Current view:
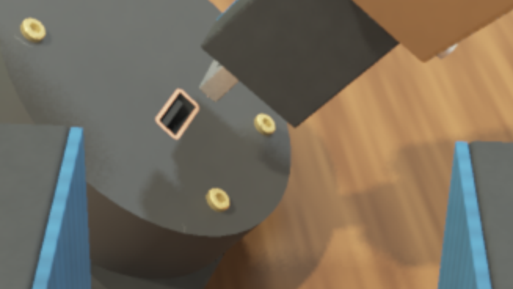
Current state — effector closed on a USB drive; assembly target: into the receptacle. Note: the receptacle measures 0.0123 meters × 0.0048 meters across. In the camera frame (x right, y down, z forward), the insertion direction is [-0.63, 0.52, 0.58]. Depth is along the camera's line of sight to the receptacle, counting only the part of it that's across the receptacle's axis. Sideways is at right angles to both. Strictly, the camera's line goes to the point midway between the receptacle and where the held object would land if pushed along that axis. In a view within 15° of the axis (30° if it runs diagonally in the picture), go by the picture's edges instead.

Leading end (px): (214, 80)
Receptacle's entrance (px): (177, 113)
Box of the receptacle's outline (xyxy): [158, 91, 196, 136]
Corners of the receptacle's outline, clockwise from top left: (179, 91), (196, 106), (175, 136), (158, 120)
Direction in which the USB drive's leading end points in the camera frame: [-0.64, 0.53, 0.56]
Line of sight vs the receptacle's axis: 53°
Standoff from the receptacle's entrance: 0.0138 m
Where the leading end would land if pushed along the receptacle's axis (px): (174, 117)
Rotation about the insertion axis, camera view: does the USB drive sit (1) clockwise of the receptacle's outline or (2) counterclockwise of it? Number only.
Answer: 2
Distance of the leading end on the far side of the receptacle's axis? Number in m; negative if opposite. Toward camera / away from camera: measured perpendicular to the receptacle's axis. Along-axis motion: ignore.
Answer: -0.0017
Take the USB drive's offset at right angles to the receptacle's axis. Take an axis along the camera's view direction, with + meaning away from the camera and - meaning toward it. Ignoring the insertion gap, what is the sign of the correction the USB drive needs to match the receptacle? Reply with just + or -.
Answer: +
